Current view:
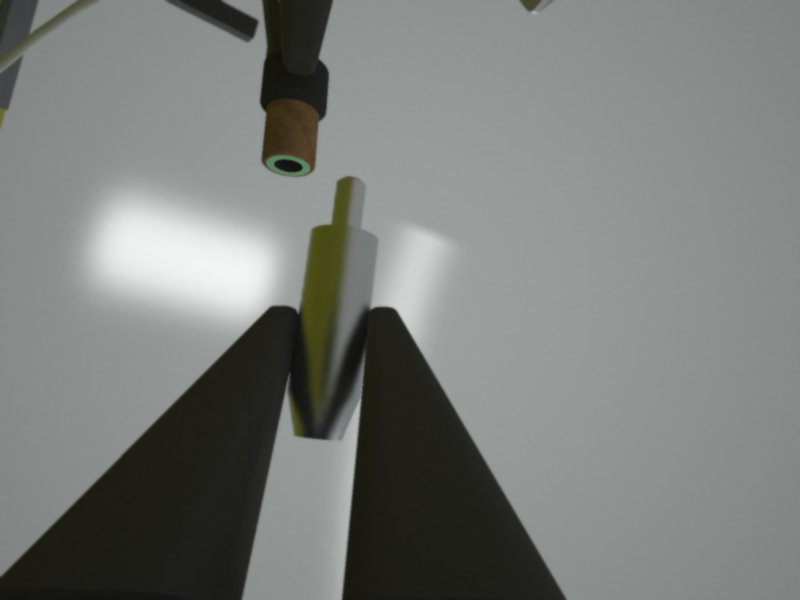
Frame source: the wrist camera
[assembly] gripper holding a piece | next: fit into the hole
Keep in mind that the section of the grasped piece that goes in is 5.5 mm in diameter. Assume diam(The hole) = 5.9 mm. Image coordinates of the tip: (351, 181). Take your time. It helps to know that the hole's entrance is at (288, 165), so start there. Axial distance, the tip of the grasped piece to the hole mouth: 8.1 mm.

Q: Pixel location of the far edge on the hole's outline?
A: (288, 172)
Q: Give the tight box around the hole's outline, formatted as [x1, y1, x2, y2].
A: [273, 158, 302, 172]
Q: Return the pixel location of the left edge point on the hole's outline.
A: (273, 164)
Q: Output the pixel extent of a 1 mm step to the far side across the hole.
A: 2.2
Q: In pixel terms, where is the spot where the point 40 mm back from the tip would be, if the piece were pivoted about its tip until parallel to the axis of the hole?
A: (338, 402)
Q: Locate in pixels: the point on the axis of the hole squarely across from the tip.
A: (285, 202)
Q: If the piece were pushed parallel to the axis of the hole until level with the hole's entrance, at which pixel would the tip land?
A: (354, 141)
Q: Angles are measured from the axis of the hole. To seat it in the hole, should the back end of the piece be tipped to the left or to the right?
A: right
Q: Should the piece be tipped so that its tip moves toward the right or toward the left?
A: Its tip should move toward the left.
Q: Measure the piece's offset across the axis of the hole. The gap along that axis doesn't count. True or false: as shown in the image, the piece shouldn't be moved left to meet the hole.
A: False
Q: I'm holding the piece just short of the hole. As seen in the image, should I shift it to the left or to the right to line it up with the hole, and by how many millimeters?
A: To the left, 12 mm
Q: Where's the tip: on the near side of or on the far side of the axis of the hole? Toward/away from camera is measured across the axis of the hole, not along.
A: near side
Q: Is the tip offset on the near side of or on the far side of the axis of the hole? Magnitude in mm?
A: near side, 14 mm
